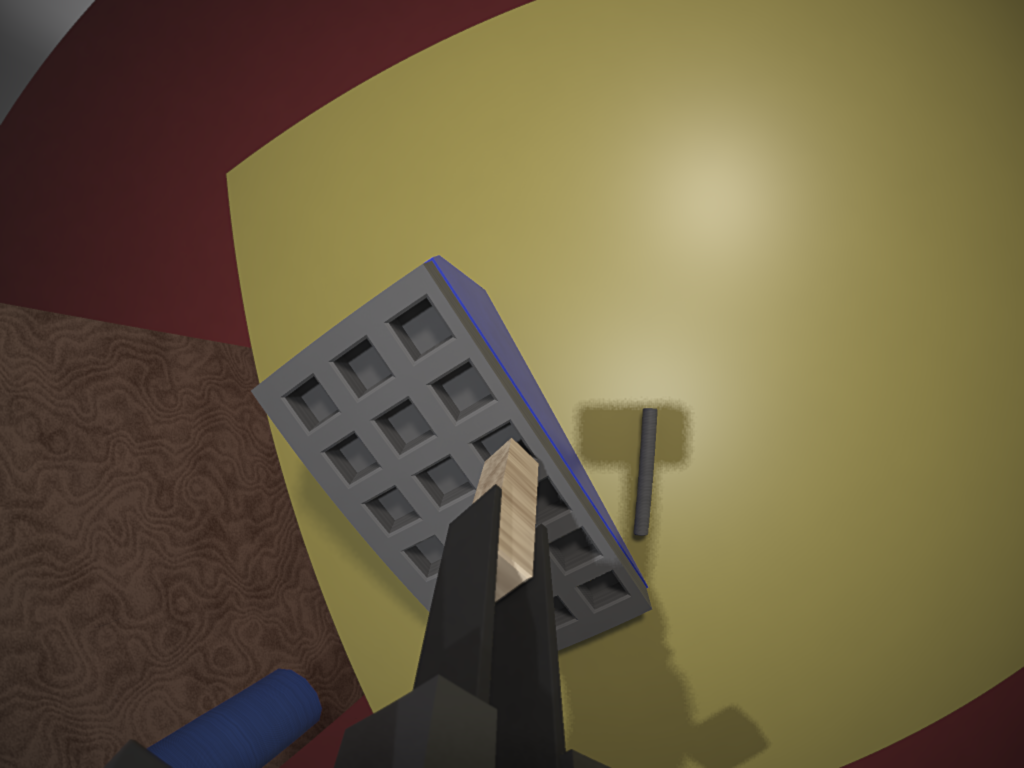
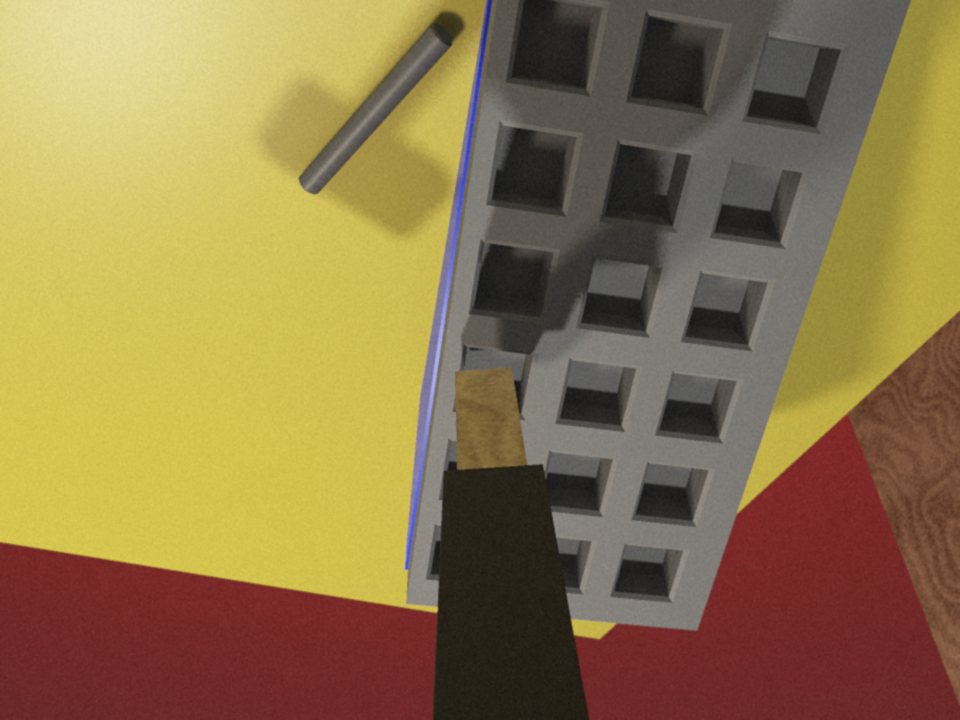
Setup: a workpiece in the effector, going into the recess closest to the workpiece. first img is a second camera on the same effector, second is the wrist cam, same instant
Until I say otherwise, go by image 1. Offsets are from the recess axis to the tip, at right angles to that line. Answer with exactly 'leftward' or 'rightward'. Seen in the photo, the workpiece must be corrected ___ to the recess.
leftward
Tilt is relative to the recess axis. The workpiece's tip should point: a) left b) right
a
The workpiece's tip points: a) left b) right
b
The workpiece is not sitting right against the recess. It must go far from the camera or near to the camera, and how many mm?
Far from the camera, by 1 mm.
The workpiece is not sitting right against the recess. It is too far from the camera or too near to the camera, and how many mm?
Too near to the camera, by 1 mm.
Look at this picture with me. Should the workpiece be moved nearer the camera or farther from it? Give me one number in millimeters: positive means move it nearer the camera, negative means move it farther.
-1 mm
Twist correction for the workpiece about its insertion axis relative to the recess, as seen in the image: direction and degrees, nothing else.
clockwise 13°
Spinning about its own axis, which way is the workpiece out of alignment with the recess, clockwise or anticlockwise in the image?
It's out anticlockwise.
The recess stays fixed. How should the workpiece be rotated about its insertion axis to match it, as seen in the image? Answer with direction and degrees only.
clockwise 13 degrees
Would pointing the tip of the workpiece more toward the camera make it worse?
No
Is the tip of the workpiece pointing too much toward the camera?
No
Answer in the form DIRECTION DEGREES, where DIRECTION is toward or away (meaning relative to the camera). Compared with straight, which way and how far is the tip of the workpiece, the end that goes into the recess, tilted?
away 3
